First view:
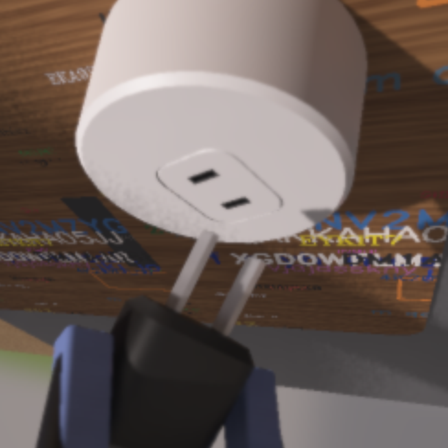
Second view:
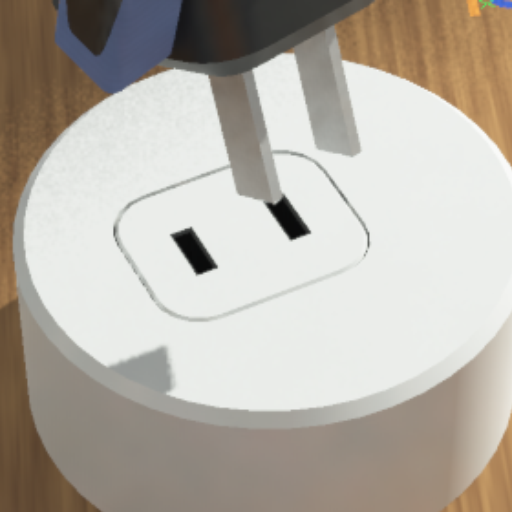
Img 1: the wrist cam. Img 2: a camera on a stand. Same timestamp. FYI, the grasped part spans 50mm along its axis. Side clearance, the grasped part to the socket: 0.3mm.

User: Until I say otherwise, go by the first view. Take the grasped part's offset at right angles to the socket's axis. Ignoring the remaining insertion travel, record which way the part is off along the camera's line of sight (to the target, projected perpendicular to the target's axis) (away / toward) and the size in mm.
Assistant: Toward, 9 mm
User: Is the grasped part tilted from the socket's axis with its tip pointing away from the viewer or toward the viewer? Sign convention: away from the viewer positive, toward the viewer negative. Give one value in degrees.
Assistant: -19
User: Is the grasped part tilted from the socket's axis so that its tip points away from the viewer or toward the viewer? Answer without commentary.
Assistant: Toward
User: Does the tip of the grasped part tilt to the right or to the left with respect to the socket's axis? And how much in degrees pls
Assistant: 17° right
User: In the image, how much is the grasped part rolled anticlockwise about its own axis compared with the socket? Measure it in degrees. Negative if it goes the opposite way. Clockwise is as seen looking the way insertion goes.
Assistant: 18
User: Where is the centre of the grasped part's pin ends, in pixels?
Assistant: [234, 245]
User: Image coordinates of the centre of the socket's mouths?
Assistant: [220, 190]
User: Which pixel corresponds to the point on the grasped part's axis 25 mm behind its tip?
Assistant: [181, 348]
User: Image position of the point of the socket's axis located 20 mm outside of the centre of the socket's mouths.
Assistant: [205, 267]
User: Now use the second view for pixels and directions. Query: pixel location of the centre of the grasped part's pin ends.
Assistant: [300, 175]
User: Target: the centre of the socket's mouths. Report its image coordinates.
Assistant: [240, 233]
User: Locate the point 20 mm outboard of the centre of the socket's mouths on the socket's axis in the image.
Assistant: [239, 115]
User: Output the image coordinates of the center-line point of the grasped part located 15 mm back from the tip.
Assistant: [272, 55]
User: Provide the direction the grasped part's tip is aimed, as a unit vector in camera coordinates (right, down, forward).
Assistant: [0.25, 0.85, 0.47]
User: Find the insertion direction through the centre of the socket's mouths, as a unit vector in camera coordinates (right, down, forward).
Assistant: [0.06, 0.62, 0.78]
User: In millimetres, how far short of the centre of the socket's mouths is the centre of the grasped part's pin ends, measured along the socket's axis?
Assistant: 18 mm
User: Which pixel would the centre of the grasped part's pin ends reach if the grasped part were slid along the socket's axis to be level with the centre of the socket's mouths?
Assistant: [298, 279]
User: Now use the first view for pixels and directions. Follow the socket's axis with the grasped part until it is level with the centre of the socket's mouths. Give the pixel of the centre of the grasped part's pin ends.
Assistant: [247, 172]
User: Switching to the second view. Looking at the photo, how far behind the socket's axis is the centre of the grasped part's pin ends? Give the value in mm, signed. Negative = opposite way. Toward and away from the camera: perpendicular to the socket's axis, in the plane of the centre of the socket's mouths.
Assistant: -8
